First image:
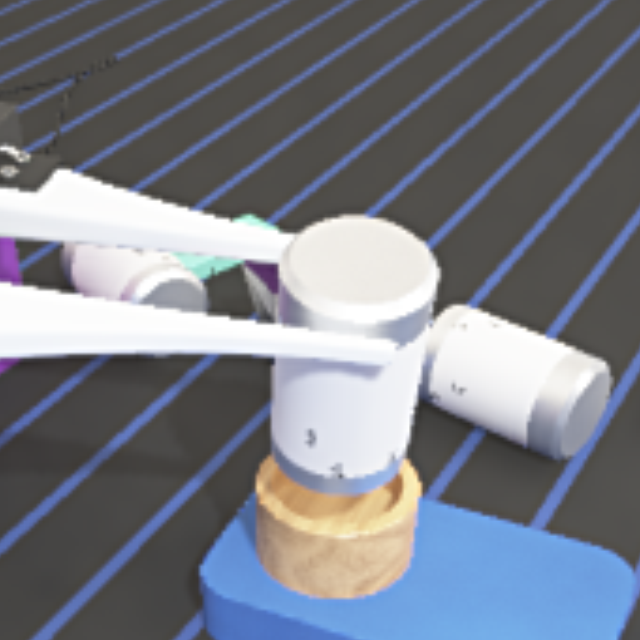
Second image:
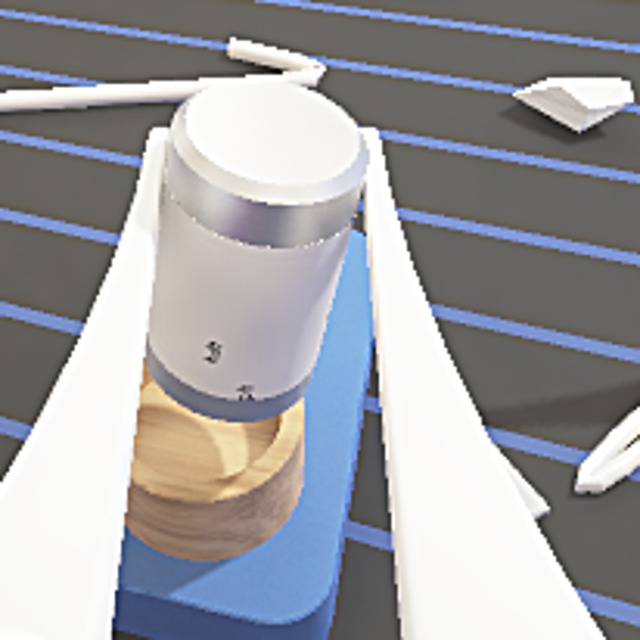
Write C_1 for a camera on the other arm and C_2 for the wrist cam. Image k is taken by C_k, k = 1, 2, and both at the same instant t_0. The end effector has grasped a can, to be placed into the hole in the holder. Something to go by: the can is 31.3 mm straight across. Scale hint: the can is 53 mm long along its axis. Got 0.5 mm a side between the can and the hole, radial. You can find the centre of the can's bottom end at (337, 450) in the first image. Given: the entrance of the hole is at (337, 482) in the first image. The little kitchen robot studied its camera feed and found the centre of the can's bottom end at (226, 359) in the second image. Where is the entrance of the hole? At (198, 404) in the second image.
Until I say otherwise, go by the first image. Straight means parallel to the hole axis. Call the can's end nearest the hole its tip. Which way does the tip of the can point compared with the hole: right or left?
Left
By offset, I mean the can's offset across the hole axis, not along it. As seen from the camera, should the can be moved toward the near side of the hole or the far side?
far
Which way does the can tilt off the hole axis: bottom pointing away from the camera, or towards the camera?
Away
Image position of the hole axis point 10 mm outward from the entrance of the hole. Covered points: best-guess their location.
(339, 448)
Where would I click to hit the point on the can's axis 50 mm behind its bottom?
(358, 273)
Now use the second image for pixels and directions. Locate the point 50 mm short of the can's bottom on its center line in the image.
(269, 144)
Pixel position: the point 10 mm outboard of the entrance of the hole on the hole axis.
(195, 372)
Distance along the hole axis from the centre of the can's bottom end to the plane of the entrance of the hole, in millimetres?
13.5 mm
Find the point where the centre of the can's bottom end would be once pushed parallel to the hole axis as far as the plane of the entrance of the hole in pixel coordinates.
(228, 403)
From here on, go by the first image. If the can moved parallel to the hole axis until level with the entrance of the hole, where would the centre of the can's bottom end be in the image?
(334, 496)
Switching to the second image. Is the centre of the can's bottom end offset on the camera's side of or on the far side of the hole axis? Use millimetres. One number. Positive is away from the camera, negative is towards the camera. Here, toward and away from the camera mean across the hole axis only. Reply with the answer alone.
-0.2
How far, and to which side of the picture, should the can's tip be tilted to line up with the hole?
10° to the right
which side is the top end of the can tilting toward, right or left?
right
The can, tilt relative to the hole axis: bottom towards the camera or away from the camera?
Towards
